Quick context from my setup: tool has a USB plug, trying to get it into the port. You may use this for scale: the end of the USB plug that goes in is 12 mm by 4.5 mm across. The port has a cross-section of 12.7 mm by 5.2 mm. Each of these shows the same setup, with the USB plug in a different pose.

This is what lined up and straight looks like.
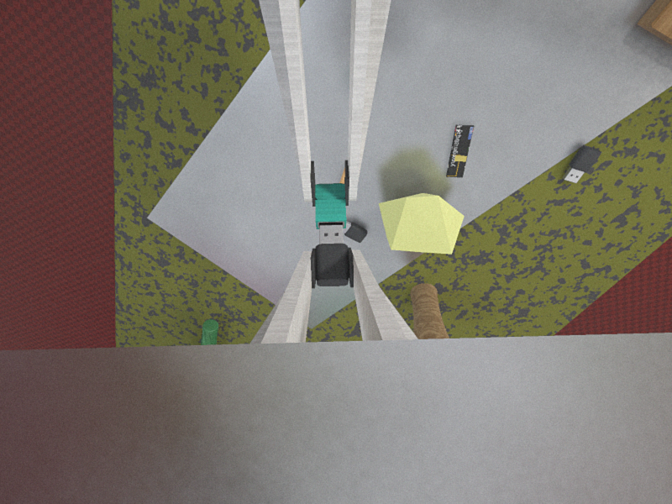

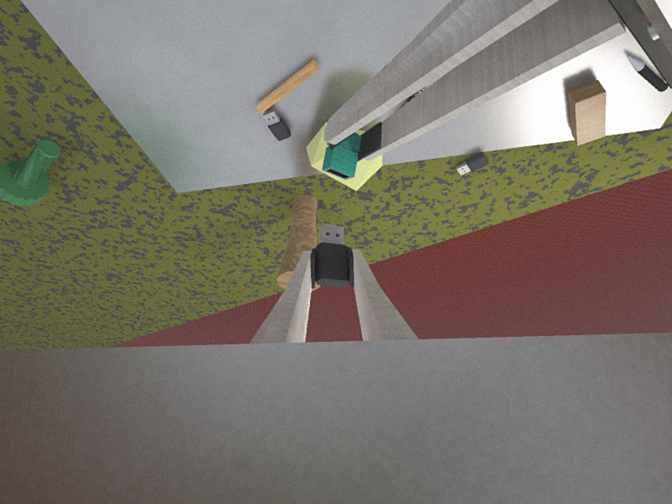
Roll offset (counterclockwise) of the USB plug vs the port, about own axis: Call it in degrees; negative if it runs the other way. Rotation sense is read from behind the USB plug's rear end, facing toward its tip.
17
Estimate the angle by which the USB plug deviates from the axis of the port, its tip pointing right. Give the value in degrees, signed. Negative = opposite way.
-10
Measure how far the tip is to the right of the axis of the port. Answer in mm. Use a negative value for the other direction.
1.5
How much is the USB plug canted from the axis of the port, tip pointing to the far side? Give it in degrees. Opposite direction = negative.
20
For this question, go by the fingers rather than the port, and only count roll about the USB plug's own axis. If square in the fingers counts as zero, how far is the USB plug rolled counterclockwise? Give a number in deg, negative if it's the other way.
-18
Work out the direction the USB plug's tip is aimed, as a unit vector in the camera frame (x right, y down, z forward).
[-0.02, -0.89, 0.46]

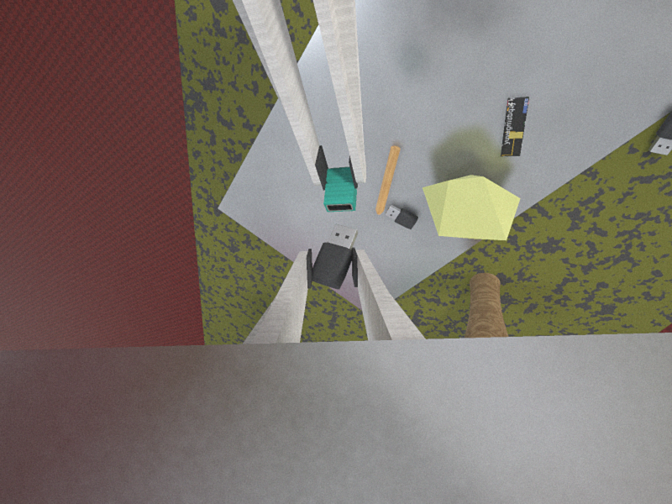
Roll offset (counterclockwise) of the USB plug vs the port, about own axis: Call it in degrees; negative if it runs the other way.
-2
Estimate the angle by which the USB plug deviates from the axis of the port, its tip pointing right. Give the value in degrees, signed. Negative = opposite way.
16
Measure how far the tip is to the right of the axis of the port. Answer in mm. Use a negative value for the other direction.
4.7
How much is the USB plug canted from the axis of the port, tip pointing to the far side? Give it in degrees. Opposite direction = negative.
-5
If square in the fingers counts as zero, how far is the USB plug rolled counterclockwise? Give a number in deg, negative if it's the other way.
12
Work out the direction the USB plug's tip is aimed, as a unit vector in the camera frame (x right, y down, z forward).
[0.36, -0.87, 0.34]

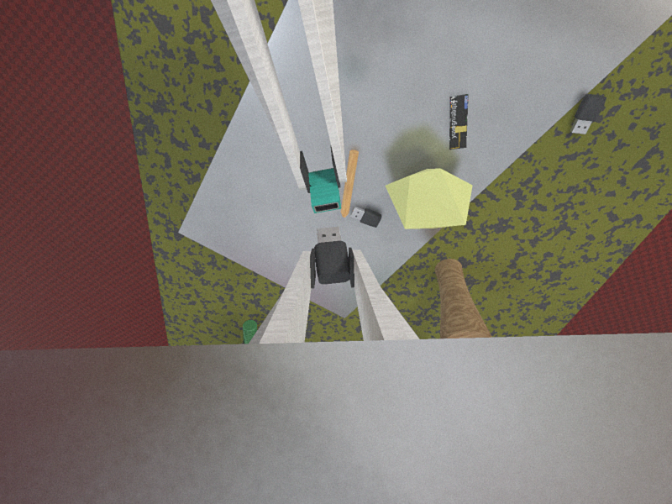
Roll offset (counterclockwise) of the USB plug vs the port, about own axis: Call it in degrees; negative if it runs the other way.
-9
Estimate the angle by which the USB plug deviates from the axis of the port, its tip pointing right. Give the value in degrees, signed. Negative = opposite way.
-1
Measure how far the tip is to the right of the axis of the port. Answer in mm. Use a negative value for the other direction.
-0.5
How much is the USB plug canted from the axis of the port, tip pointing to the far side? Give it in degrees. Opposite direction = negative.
12
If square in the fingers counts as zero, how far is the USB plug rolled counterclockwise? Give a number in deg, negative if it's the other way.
1
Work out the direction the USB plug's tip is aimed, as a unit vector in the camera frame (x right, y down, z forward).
[-0.10, -0.76, 0.64]

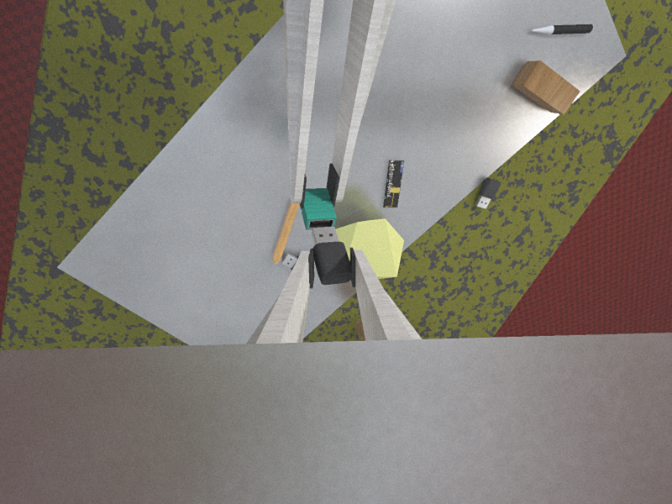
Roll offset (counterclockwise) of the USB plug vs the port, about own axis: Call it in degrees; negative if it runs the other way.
0
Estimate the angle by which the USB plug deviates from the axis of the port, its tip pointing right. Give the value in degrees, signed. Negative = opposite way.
0
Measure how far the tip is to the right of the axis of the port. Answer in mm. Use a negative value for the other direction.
0.1
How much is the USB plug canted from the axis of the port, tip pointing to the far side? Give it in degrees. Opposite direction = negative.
0
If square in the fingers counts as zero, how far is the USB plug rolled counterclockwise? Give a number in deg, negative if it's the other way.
-11
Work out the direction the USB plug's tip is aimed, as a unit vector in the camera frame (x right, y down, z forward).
[-0.23, -0.78, 0.59]

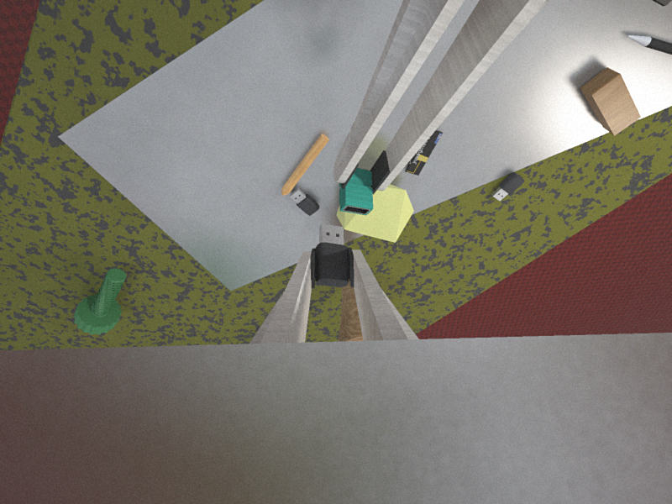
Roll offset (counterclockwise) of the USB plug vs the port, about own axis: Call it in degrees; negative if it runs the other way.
1
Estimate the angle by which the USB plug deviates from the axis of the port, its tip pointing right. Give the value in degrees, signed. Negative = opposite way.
-1
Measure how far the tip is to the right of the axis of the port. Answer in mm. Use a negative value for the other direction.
-13.5
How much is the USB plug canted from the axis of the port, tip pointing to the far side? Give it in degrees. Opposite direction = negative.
6
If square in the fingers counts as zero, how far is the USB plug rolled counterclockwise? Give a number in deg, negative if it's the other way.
-21
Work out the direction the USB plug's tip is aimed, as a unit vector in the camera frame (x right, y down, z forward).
[-0.02, -0.89, 0.46]

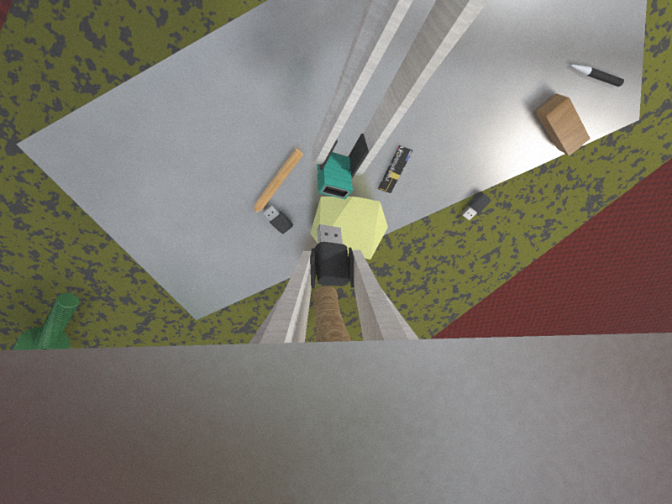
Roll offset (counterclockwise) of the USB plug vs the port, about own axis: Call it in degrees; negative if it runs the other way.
4
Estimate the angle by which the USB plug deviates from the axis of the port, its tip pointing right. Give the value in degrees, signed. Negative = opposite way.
-2
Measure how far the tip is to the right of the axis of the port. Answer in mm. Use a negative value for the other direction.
-4.7
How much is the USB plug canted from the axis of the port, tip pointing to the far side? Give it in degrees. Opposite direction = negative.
2
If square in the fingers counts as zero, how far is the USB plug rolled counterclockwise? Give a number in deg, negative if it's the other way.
-22
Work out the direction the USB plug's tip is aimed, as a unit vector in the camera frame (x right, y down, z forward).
[-0.08, -0.85, 0.52]

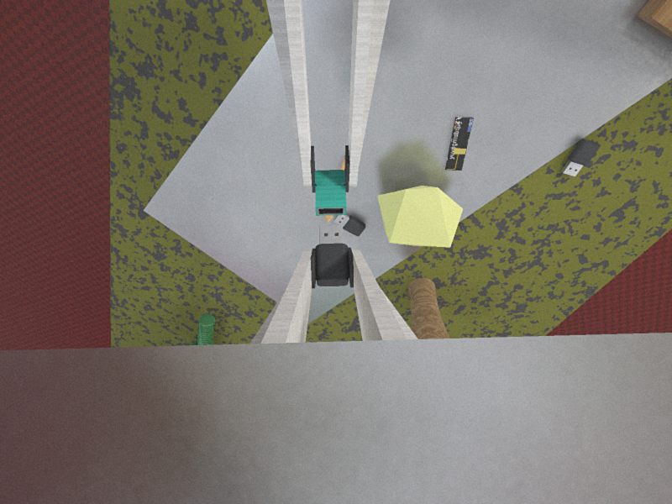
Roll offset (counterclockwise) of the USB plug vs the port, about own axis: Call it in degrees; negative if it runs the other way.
1
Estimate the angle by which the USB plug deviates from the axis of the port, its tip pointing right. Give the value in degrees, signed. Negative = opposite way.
0
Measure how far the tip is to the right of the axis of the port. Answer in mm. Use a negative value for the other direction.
-0.1
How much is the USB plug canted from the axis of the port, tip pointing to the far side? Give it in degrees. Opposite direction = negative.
0
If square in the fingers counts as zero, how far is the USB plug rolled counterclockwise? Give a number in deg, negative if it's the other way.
0
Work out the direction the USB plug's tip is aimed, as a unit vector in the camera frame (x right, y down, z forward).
[-0.02, -0.89, 0.46]
